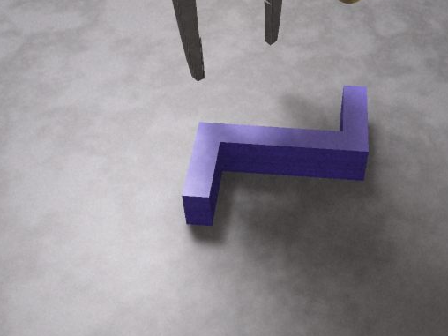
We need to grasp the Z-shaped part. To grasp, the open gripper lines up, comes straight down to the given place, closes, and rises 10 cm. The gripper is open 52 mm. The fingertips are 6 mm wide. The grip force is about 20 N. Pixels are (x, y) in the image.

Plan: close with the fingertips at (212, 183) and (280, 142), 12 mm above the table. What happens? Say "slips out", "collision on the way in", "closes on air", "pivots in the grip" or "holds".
collision on the way in
